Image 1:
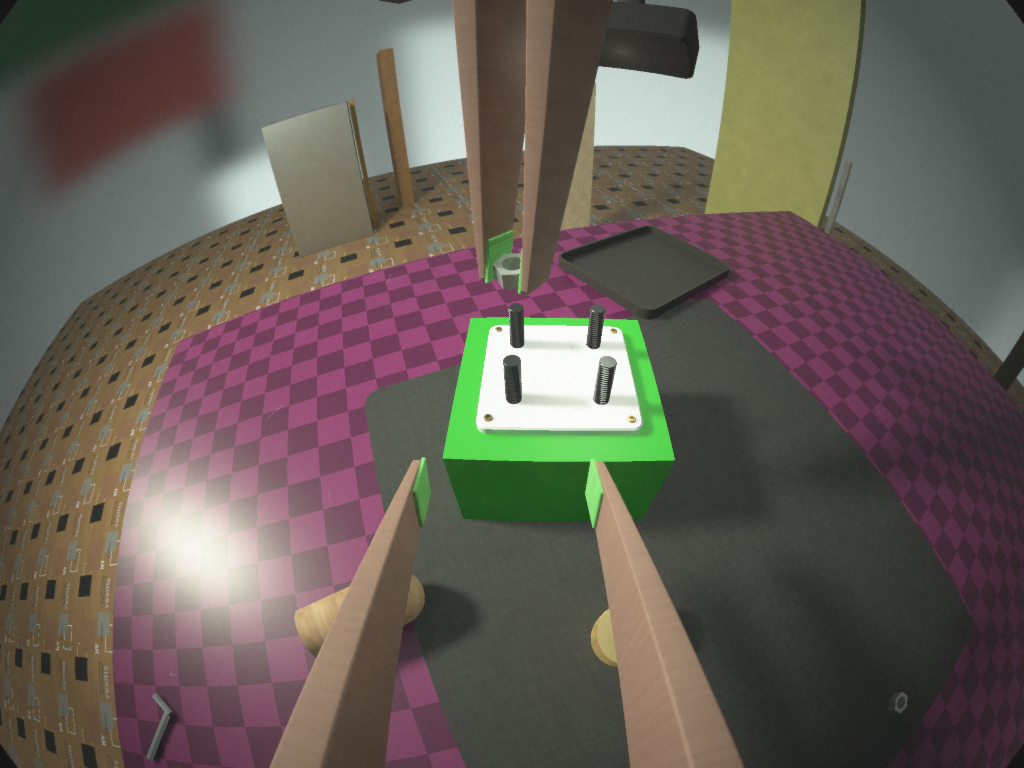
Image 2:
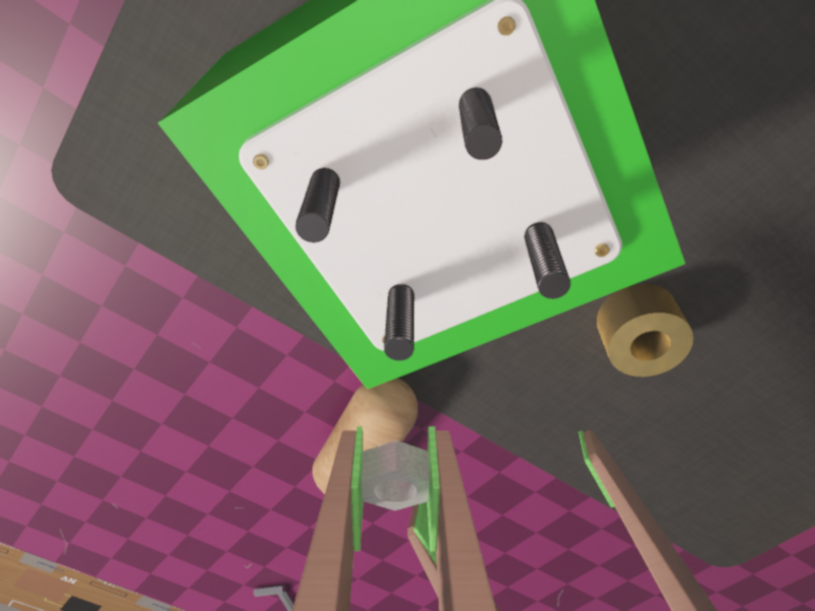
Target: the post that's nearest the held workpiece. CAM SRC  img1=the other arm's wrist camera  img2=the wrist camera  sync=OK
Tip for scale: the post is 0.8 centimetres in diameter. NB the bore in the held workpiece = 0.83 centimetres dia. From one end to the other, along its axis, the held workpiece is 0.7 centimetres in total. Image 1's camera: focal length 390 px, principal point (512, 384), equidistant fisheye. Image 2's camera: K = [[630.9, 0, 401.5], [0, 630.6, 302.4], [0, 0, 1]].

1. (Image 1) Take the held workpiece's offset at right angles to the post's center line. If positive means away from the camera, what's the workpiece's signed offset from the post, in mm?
+3.0 mm

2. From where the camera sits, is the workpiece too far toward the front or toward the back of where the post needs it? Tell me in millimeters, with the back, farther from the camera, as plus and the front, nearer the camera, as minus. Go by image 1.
+3.0 mm

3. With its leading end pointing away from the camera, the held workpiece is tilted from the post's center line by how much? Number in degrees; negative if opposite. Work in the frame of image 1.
+8

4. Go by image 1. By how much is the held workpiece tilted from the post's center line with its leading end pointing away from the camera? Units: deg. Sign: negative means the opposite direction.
+8

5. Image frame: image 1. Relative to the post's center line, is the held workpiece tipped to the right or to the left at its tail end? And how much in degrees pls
3 deg left

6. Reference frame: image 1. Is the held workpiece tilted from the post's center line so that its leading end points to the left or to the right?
Right
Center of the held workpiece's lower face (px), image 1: (514, 278)
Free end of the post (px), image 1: (511, 360)
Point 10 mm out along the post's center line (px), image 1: (511, 342)
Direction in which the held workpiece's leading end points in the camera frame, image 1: [0.09, 0.58, 0.81]
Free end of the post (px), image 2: (398, 350)
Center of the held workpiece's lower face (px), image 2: (395, 460)
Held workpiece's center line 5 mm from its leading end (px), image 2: (395, 483)
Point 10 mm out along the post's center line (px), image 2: (397, 377)
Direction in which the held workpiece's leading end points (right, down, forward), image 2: [0.00, -0.69, 0.72]
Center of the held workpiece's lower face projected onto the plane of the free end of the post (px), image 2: (400, 338)
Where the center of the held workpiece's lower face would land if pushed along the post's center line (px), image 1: (517, 355)
